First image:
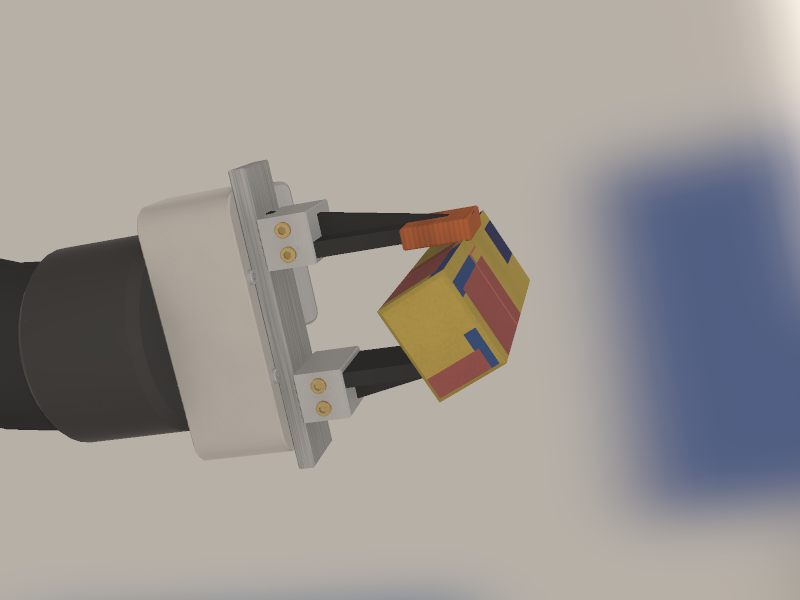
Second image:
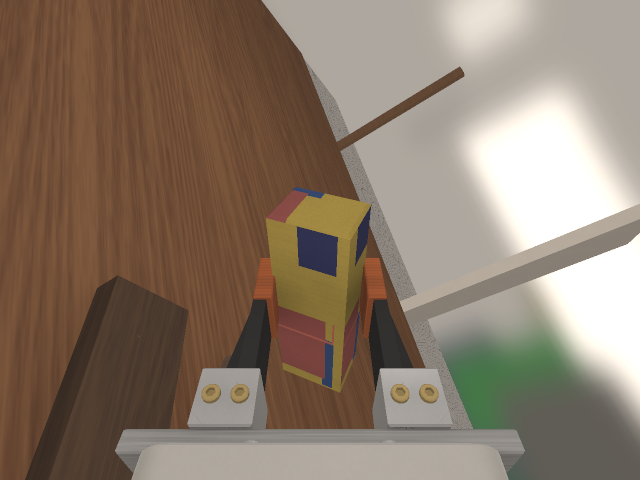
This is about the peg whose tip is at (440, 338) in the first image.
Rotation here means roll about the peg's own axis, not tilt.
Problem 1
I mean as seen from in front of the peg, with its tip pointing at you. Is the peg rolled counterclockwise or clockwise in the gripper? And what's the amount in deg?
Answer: Counterclockwise, 23.5°
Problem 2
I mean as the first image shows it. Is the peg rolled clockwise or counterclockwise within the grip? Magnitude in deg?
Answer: Counterclockwise, 23.5°
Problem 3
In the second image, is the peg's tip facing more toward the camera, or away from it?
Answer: Away
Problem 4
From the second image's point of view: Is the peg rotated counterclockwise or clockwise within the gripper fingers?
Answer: Clockwise
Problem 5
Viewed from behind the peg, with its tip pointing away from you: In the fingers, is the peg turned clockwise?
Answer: Yes
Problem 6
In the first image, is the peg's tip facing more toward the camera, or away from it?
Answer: Toward
